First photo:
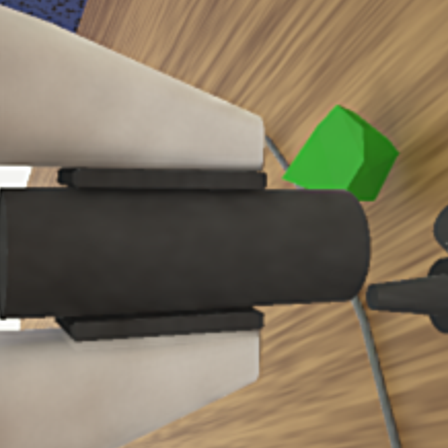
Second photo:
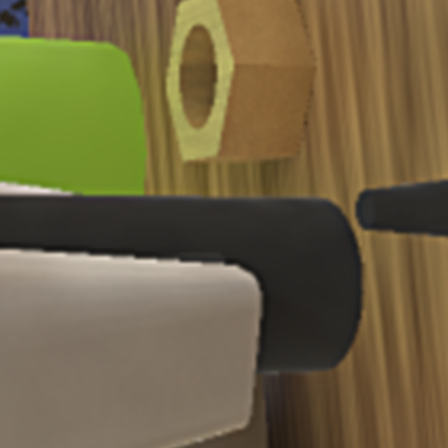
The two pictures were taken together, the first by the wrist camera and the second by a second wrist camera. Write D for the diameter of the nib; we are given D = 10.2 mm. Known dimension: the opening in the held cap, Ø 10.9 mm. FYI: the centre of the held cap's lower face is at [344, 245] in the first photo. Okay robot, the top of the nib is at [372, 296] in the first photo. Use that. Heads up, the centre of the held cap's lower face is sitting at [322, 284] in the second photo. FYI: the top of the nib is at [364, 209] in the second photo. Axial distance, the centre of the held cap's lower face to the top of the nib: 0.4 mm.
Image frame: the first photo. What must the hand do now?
Move the held cap 6.2 mm toward the bottom of the picture and 6.4 mm to the near side. Then push it straight on.
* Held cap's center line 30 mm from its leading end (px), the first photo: [101, 250]
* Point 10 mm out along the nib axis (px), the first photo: [293, 298]
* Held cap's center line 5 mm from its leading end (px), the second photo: [266, 285]
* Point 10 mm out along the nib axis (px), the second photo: [242, 212]
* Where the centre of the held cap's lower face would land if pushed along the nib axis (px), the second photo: [326, 283]
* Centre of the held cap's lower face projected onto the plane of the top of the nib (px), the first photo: [346, 245]

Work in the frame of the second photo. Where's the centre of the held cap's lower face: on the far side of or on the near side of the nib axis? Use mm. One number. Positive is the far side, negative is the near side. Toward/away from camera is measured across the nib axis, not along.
6.8
